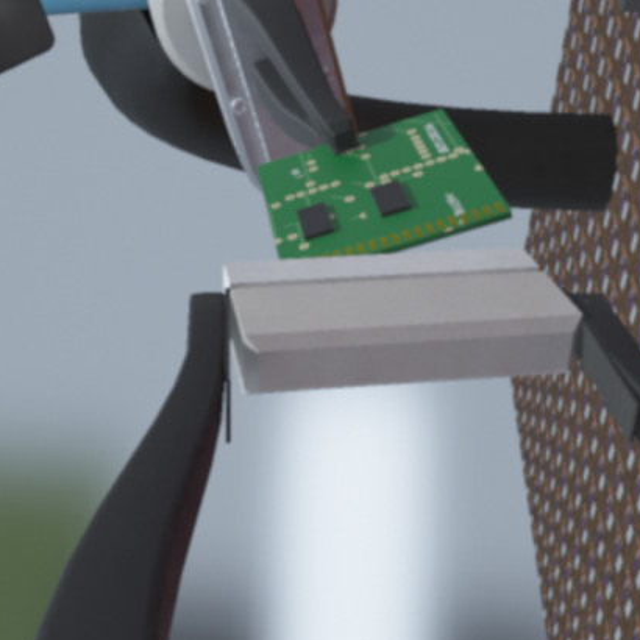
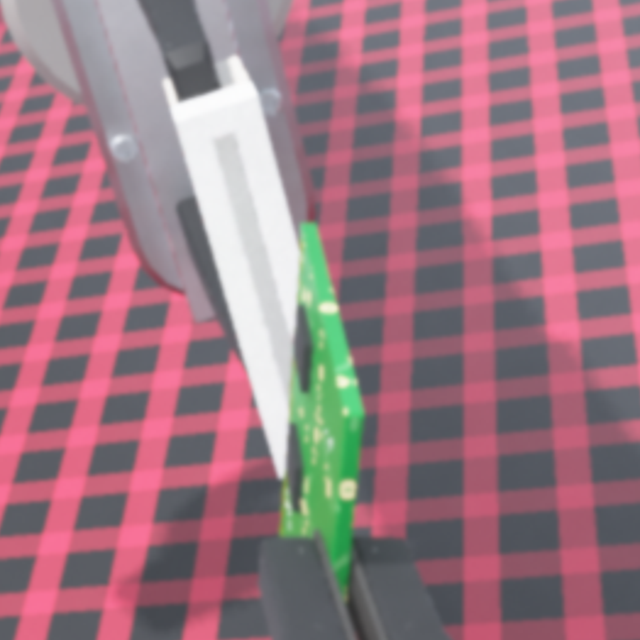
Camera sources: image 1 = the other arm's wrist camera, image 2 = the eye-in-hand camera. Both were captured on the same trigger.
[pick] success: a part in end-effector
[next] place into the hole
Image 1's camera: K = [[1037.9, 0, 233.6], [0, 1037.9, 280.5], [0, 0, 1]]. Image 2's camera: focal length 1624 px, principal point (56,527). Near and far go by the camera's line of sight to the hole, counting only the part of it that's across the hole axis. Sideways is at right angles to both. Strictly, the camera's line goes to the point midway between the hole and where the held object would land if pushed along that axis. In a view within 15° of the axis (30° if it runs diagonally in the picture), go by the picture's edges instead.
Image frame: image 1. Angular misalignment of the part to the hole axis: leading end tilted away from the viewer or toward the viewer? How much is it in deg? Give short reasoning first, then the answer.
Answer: Leading end at (397,249)
30 mm back along its center line: (363,173)
If it were straight, that would be at (355,184)
The difference has a component of 4.7 px toward the viewer
At about 4.68 px/mm, that's 4.7 / 4.68 = 1.0 mm
Its tail end leans asin(1.0 / 30) = 2° that way, so its leading end points away from the viewer
Final answer: away, 2°

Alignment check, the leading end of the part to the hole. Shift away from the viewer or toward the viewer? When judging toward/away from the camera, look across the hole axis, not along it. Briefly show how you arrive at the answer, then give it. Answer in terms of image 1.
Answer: Image 1: leading end at (397,249), hole at (373,282)
Image 2: leading end at (296,385), hole at (269,297)
Let g be the gap along the axis, d the offset away from image 1's camera, and s the offset to the right in image 1
s ≈ 6.1 mm
In image 1 it looks 2.9 mm out along the axis: 0.51 g - 0.86 d + 0.03 s = 2.9
In image 2 it looks 10.6 mm out along the axis: 0.35 g + 0.55 d + 0.76 s = 10.6
Solving: g = 11.4 mm, d = 3.6 mm
Final answer: toward

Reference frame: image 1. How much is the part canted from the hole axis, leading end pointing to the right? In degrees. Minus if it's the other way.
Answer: -5

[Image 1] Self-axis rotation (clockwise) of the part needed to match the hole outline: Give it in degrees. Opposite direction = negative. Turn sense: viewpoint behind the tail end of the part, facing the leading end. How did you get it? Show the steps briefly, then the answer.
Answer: Across its leading end, its midline runs from (285,282) to (511,215)
Matched to the hole, that would run from (281,252) to (511,245)
So it's rolled about 17° clockwise
Final answer: -17

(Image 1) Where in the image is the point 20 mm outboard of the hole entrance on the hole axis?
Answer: (344,230)

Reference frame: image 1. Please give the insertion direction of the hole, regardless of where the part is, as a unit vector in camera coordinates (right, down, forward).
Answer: [0.13, 0.45, -0.89]

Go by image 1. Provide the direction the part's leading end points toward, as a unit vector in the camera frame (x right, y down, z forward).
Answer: [0.08, 0.51, -0.86]

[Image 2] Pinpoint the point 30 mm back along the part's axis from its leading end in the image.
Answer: (320,517)

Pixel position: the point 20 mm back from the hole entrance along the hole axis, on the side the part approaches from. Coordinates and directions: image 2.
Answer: (291,357)

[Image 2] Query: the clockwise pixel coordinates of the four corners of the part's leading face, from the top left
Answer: (300,223), (315,223), (292,531), (279,531)

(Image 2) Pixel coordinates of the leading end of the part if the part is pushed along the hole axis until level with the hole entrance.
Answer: (283,350)

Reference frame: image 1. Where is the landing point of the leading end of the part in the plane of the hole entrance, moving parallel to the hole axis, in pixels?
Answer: (417,279)
